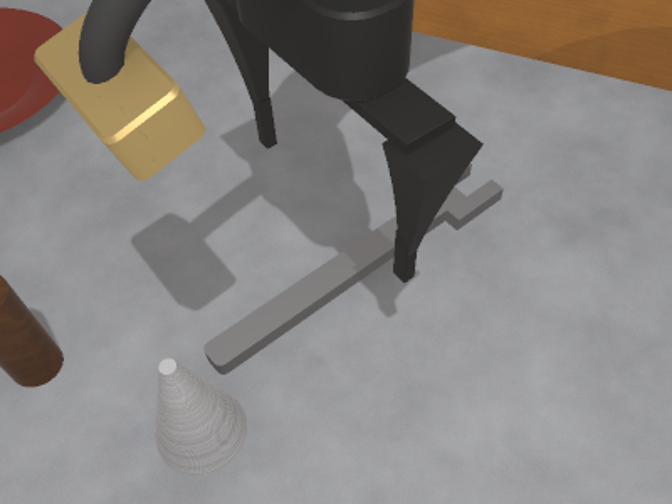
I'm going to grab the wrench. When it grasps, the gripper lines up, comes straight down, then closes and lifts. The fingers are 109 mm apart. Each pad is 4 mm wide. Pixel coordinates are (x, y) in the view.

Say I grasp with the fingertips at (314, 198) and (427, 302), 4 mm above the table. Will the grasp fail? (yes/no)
no
